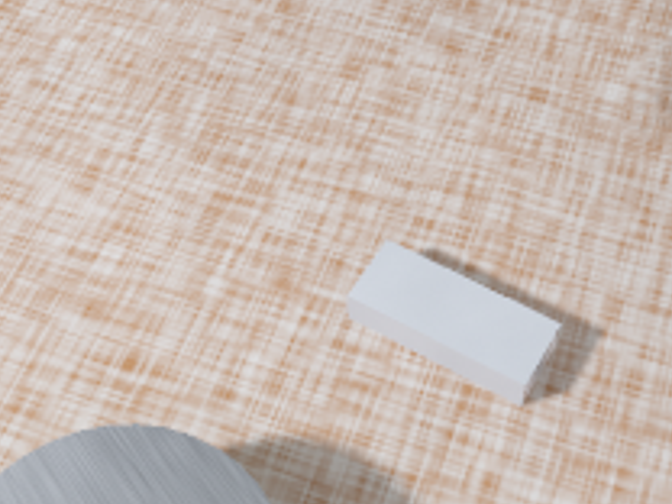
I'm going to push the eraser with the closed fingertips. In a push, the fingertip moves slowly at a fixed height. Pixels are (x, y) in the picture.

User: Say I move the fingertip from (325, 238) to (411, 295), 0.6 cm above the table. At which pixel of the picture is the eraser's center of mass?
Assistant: (452, 320)

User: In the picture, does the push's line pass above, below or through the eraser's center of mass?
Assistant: Through it

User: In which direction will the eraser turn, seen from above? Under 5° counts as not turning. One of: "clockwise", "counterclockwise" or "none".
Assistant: none
